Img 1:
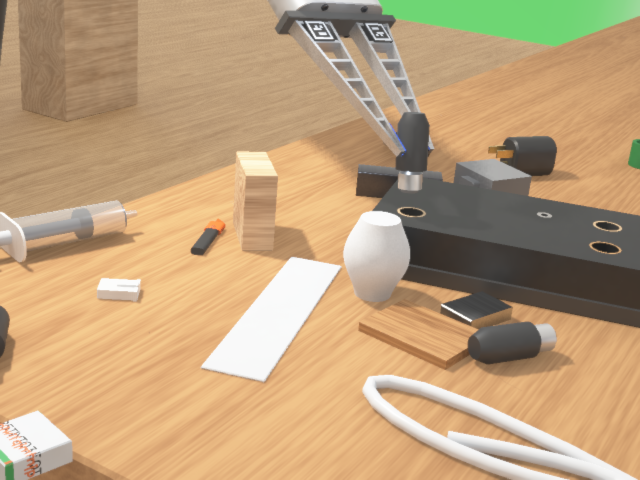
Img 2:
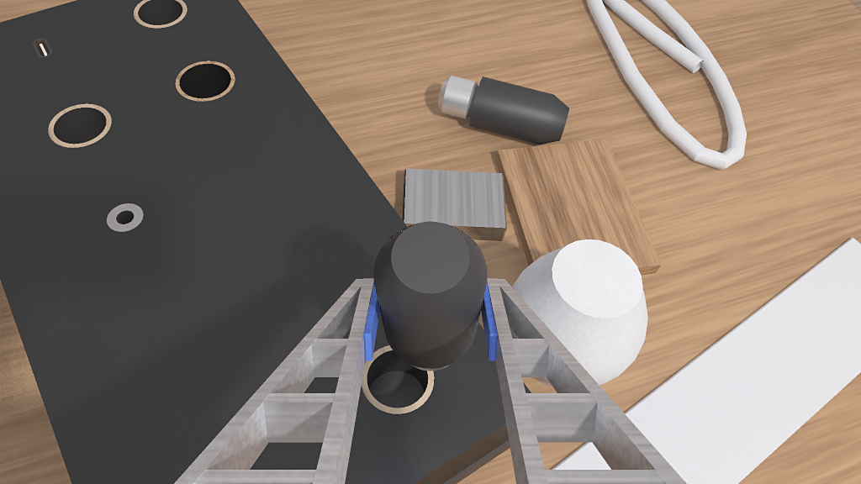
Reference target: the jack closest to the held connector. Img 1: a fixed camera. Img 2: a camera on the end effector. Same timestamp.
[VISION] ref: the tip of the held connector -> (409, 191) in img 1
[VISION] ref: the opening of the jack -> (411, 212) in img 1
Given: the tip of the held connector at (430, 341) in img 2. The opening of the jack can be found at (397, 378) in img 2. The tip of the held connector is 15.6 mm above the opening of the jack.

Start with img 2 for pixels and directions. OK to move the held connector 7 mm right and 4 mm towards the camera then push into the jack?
Not yet. That move goes the wrong way. Tilt the held connector's back end 3.0° right and 8.8° away from the camera, pivoting on its bottom. Move the held connector 7 mm left and 4 mm towards the camera. Then guide it straight in.
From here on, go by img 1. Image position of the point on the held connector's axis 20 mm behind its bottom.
(411, 159)
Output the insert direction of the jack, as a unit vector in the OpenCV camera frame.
[-0.08, 0.92, 0.38]
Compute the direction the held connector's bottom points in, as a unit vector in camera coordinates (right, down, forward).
[-0.04, 0.97, 0.23]
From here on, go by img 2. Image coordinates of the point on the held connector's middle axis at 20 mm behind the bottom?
(430, 313)
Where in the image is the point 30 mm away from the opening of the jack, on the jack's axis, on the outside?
(401, 324)
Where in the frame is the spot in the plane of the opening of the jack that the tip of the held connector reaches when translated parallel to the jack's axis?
(426, 367)
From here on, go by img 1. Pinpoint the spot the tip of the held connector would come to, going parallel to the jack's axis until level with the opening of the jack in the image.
(406, 215)
